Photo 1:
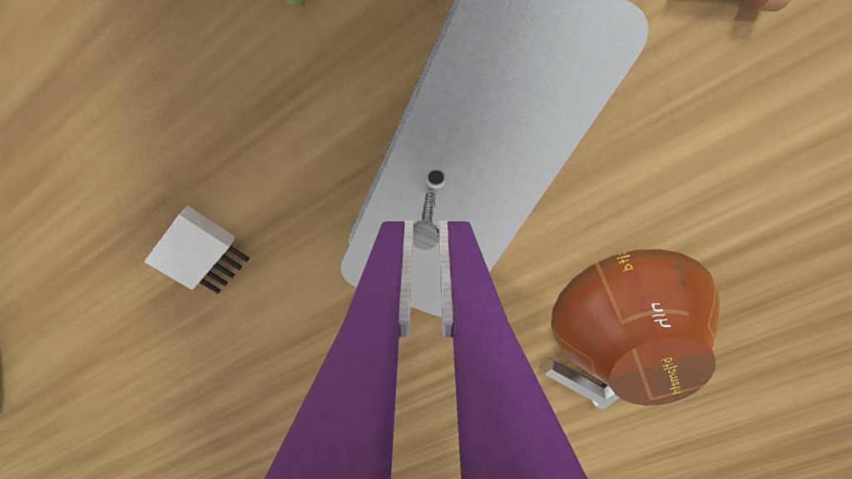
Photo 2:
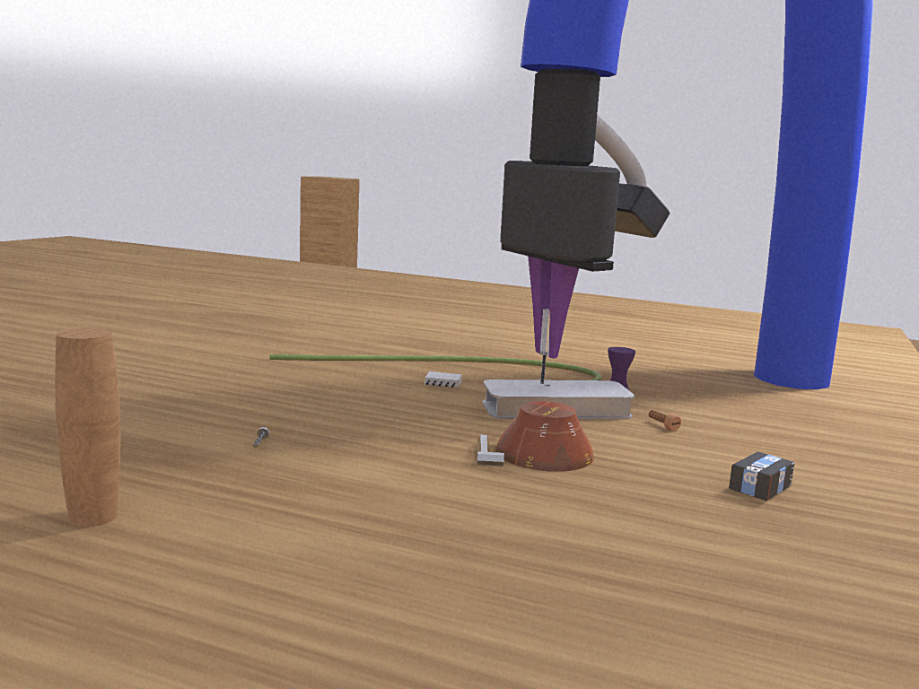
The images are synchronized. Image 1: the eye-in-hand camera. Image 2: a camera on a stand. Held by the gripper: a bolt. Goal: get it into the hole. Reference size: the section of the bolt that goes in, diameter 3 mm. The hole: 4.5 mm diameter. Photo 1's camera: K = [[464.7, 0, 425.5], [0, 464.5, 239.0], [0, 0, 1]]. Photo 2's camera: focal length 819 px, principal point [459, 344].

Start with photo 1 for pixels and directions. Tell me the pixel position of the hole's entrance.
[435, 179]

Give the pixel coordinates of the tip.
[430, 195]

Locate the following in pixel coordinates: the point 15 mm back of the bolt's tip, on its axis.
[426, 220]

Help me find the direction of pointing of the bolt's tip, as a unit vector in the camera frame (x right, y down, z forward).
[0.08, -0.50, 0.86]

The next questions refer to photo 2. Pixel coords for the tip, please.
[542, 383]

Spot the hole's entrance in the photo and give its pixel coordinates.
[547, 385]

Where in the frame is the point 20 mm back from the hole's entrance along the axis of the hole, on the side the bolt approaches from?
[549, 358]

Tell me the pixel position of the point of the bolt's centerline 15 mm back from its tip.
[543, 363]

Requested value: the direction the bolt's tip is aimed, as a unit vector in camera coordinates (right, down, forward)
[-0.07, 0.99, 0.14]

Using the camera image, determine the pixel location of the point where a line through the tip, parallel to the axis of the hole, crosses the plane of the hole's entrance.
[541, 385]

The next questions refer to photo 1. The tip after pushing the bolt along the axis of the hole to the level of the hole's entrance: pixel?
[431, 193]

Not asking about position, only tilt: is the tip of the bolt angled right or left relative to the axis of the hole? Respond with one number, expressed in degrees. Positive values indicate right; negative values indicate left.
3

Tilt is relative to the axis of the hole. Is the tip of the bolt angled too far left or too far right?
Too far right

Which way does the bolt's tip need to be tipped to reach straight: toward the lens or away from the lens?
Toward the lens, by 4°.

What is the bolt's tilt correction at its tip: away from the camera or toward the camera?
The tip needs 4° toward the camera.

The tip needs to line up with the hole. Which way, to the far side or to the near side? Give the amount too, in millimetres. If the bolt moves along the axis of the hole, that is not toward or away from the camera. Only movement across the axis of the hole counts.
near side, 4.4 mm

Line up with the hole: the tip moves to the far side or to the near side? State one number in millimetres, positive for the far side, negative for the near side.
-4.4

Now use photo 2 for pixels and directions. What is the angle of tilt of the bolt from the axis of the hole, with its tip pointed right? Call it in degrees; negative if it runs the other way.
-1
